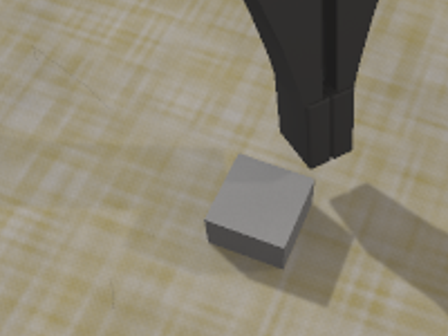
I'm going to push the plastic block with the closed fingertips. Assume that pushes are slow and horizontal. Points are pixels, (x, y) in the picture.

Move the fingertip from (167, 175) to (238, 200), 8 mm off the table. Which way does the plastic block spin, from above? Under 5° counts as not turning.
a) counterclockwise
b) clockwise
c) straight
c
